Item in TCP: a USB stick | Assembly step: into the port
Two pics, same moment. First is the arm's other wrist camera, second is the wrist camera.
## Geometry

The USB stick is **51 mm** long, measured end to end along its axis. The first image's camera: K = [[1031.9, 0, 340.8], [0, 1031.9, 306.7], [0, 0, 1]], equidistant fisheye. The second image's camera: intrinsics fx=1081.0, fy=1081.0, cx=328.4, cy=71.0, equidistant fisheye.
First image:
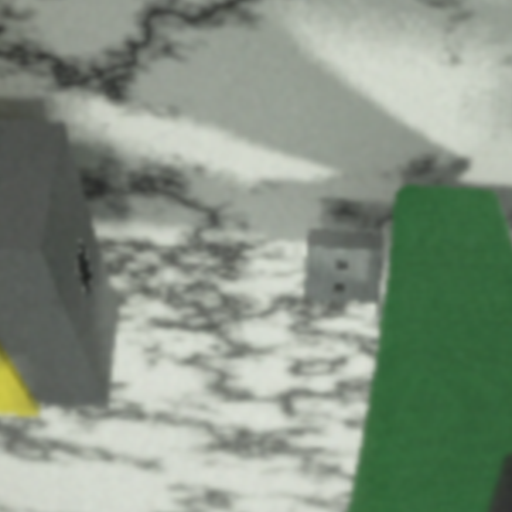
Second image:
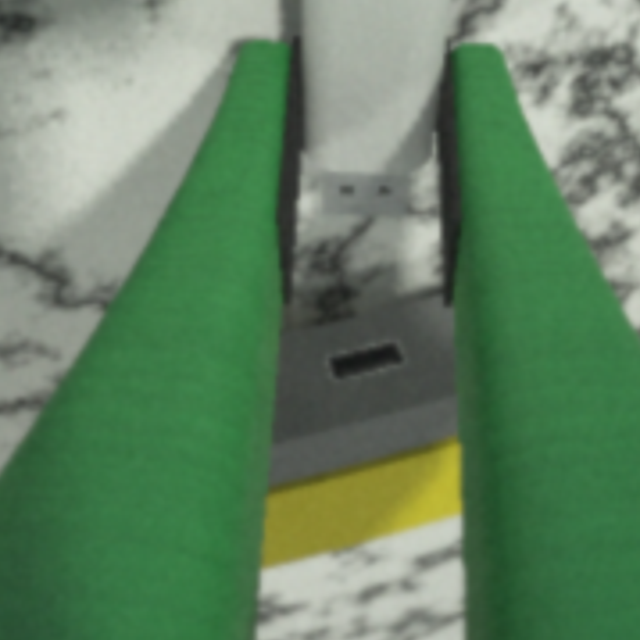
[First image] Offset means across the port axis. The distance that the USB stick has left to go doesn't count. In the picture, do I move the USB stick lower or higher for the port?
Move it lower in the picture.
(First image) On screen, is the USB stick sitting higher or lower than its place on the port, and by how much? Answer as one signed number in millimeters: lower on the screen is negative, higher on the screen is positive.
+3.0 mm
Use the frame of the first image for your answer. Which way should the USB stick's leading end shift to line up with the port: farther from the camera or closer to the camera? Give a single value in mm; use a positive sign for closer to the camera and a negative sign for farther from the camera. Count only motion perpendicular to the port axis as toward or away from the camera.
0.9
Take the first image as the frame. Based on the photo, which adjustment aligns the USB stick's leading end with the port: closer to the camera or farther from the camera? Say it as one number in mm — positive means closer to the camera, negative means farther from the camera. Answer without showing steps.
0.9
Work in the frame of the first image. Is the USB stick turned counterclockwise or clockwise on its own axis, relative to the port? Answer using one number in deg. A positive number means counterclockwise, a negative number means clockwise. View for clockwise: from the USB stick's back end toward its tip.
-19
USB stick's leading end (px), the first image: (305, 263)
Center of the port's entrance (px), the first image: (84, 270)
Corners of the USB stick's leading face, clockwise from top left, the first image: (308, 227), (307, 246), (302, 299), (304, 279)
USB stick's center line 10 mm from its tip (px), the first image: (367, 268)
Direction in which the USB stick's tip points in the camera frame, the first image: [-1.00, -0.08, -0.04]
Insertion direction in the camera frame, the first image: [-1.00, -0.06, -0.06]
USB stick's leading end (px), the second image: (364, 205)
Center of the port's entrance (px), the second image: (366, 360)
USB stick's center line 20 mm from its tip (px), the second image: (370, 104)
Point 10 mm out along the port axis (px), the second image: (368, 325)
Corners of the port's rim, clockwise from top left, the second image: (326, 358), (395, 340), (405, 362), (335, 380)
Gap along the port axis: 35.7 mm
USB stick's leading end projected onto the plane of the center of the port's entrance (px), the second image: (357, 346)
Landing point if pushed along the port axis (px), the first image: (86, 252)
